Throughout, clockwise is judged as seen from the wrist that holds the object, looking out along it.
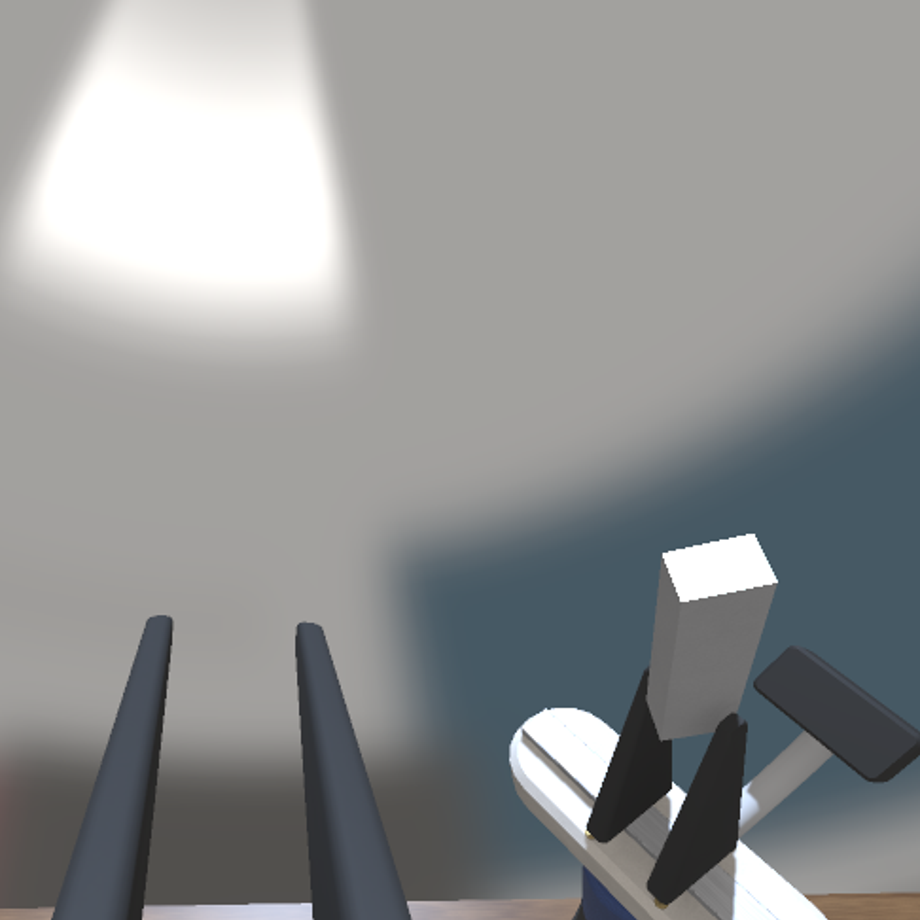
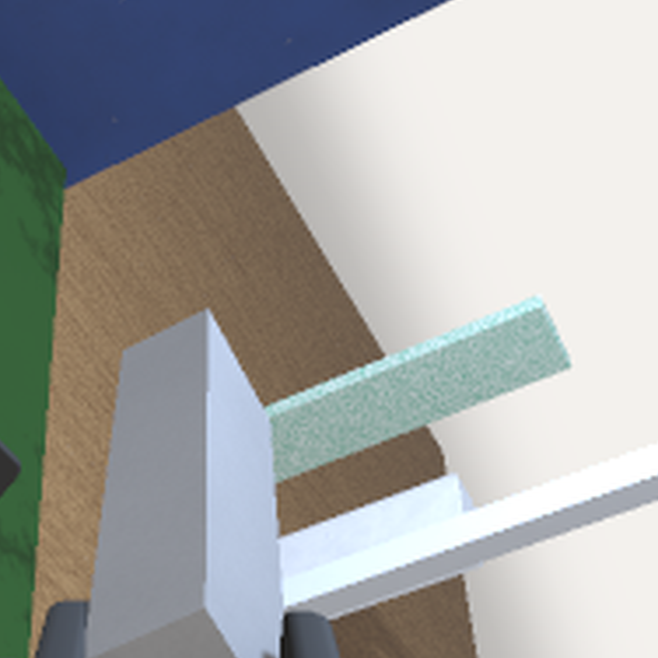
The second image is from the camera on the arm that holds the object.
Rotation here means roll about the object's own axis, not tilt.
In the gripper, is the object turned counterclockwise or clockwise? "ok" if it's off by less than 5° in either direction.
counterclockwise
